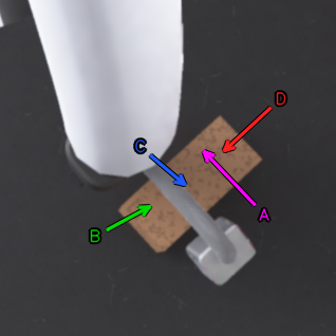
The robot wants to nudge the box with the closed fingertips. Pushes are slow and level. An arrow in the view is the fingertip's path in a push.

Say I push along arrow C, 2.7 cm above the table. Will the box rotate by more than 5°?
No.
